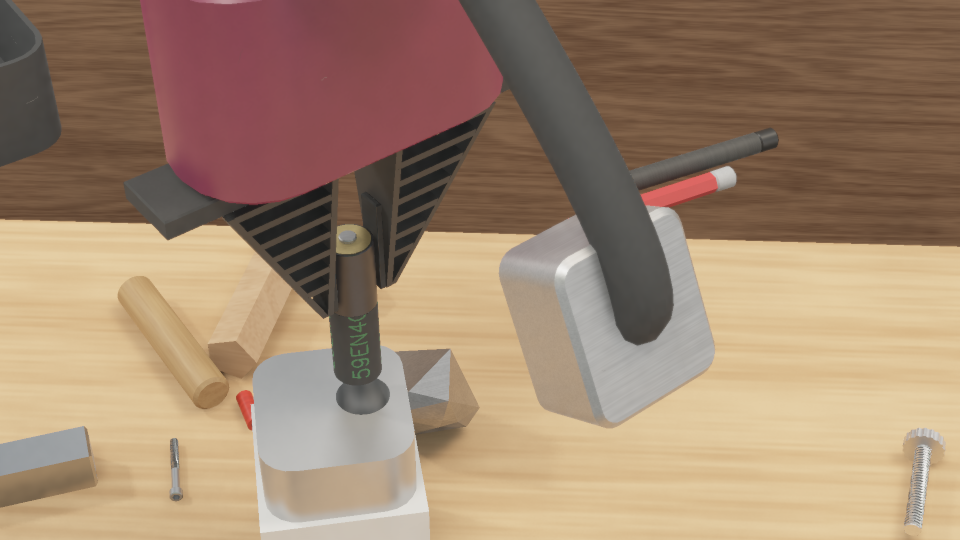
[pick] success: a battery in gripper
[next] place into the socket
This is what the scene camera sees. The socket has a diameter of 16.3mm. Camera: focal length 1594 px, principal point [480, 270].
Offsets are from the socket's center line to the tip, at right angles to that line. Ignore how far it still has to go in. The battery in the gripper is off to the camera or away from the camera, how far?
Away from the camera, 1.5 mm.
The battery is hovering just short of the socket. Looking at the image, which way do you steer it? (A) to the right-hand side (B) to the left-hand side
A
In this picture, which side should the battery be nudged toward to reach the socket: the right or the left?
It should be nudged toward the right.
